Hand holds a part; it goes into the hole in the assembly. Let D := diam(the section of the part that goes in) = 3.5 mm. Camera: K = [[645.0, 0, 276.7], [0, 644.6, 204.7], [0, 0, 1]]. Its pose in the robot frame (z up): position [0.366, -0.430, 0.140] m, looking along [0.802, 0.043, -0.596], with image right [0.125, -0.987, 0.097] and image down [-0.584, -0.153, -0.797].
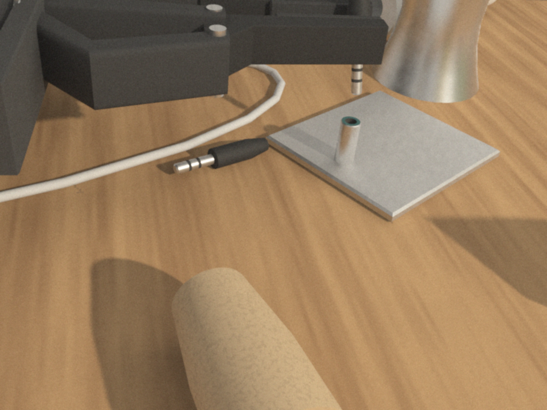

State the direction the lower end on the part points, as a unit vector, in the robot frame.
[-0.19, -0.14, -0.97]

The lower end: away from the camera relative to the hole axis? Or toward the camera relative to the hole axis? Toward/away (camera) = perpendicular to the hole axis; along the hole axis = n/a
Away

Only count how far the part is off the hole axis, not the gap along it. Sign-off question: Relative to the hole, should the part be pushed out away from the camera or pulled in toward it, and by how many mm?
In toward the camera, 3.7 mm
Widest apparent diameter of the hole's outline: 12 px
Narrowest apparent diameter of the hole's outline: 6 px
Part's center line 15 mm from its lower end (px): (357, 47)

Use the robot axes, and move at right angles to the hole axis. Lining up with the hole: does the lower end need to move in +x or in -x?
-x
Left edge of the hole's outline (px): (344, 120)

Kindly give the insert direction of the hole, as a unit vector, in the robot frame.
[0.00, 0.00, -1.00]
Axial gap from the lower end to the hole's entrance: 0.0082 m
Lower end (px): (356, 94)
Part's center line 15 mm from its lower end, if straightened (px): (364, 50)
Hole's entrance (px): (350, 121)

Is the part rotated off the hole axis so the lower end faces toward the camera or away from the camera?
Toward
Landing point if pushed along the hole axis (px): (352, 116)

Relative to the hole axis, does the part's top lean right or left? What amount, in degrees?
9° left

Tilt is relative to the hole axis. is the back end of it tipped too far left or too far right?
left
